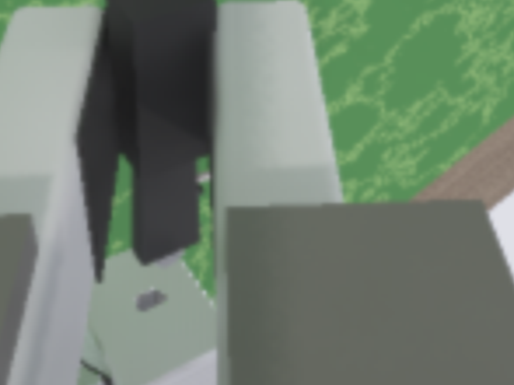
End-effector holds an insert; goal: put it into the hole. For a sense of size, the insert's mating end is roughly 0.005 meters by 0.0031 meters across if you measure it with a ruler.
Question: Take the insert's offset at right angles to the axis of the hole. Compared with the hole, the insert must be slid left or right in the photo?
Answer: Left
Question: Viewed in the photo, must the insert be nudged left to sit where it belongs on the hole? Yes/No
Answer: Yes
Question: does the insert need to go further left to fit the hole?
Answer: yes
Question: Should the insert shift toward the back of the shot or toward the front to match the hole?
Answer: Toward the back
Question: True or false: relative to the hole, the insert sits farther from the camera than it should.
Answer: False
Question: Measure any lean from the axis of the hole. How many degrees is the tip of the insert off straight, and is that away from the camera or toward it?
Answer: 3°, away from the camera
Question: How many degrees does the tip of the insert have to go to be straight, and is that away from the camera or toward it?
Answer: 3°, toward the camera
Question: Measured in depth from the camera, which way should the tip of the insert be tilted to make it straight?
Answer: Toward the camera
